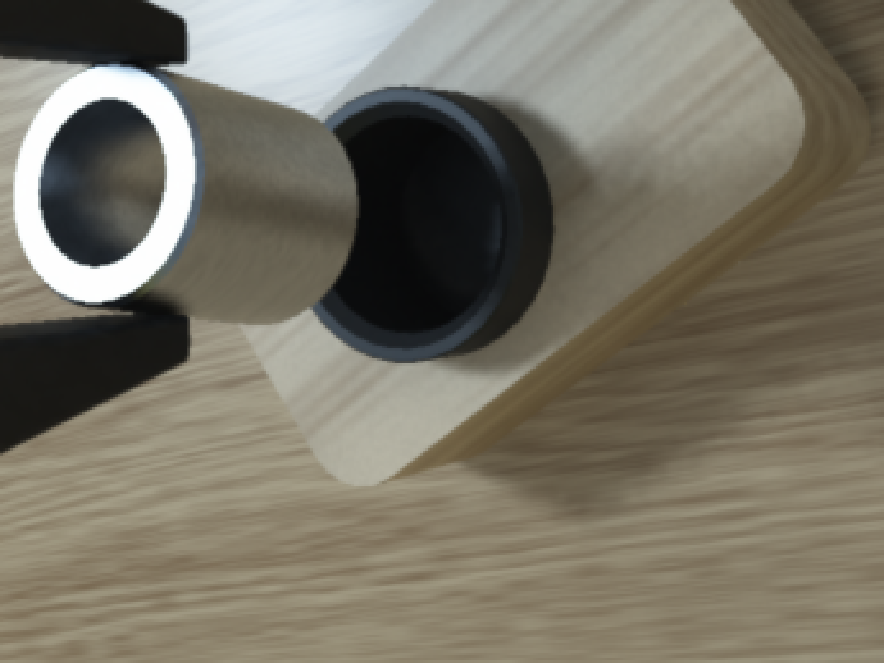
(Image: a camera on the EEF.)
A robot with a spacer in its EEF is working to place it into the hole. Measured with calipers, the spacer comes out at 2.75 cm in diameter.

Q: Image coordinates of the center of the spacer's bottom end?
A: x=264, y=214

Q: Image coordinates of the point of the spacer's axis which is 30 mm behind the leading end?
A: x=101, y=182

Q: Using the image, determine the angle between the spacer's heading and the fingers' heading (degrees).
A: 8°

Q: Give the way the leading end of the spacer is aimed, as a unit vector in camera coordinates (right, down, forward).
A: [0.57, 0.12, 0.81]

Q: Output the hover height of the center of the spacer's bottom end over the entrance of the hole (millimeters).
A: 29.3 mm

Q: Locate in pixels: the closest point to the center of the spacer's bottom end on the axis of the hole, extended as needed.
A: x=271, y=229

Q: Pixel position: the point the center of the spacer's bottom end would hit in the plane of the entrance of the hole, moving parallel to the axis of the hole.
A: x=389, y=211

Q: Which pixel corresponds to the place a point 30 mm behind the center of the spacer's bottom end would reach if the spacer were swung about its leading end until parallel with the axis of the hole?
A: x=99, y=218

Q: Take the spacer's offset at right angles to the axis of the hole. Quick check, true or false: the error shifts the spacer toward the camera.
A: False

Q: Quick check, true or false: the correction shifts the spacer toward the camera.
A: True

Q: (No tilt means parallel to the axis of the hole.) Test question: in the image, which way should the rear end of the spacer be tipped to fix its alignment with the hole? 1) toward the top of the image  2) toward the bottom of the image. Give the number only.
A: 2

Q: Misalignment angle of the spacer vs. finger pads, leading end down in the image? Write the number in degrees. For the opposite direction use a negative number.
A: 8
